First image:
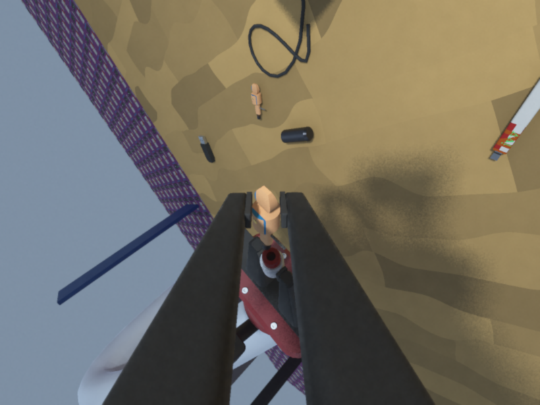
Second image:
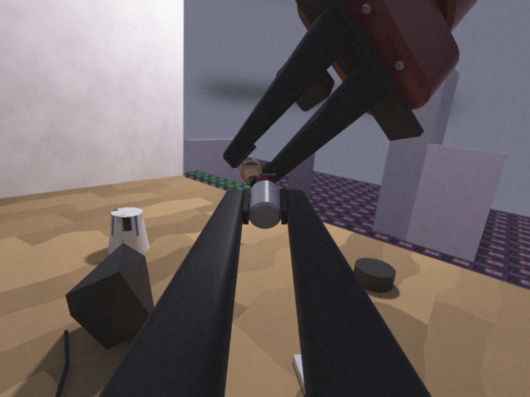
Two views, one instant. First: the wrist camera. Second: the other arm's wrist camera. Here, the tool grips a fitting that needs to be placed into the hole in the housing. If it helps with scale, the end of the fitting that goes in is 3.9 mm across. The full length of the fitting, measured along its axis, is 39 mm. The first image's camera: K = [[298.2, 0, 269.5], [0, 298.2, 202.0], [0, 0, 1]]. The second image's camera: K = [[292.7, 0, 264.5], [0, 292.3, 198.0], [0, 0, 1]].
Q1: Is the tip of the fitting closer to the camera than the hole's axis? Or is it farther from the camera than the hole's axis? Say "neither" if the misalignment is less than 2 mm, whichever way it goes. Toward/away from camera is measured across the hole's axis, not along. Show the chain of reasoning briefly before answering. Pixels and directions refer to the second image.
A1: The second image: tip at (255, 183), hole at (264, 183)
The first image: tip at (266, 246), hole at (271, 256)
Let g be the gap along the axis, d the offset away from the second image's camera, and s the offset to the right in the second image
s ≈ -4.1 mm
In the second image it looks 0.0 mm out along the axis: 0.47 g - 0.88 d - 0.03 s = 0.0
In the first image it looks 4.5 mm out along the axis: 0.24 g + 0.49 d - 0.84 s = 4.5
Solving: g = 2.0 mm, d = 1.2 mm
Answer: neither

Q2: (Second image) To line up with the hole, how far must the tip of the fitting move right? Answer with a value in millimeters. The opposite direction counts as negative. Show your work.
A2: Tip at (255, 183), hole at (264, 183)
Gap along the axis ≈ 2.1 mm
Pushed straight in, it lands at (255, 186)
Its miss has a component of 9.9 px left
Scale that way ≈ 2.45 px/mm
Offset = 9.9 / 2.45 = 4.0 mm
Answer: 4.0

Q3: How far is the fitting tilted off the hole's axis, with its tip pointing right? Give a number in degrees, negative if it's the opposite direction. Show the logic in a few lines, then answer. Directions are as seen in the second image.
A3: Tip at (255, 183)
30 mm back along its center line: (249, 167)
If it were straight, that would be at (256, 155)
The difference has a component of 7.4 px left
At about 1.97 px/mm, that's 7.4 / 1.97 = 3.8 mm
Its back end leans asin(3.8 / 30) = 7° that way, so its tip points right
Answer: 7

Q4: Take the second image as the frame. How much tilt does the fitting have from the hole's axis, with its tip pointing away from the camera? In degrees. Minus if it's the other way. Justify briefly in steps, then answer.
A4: Tip at (255, 183)
30 mm back along its center line: (249, 167)
If it were straight, that would be at (256, 155)
The difference has a component of 11.0 px farther from the camera
At about 1.81 px/mm, that's 11.0 / 1.81 = 6.1 mm
Its back end leans asin(6.1 / 30) = 12° that way, so its tip points closer to the camera
Answer: -12
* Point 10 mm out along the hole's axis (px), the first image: (269, 250)
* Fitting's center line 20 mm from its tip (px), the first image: (266, 221)
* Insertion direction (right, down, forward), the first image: [0.06, 0.40, 0.92]
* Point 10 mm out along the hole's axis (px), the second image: (264, 173)
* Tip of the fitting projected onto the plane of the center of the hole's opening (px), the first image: (266, 247)

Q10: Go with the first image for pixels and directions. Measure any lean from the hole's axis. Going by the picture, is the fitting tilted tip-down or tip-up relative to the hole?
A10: tip-down

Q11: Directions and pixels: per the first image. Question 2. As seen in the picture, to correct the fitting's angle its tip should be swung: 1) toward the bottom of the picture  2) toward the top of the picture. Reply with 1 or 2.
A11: 2

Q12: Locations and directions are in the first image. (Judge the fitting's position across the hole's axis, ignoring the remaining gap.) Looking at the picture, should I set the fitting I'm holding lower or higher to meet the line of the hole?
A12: lower
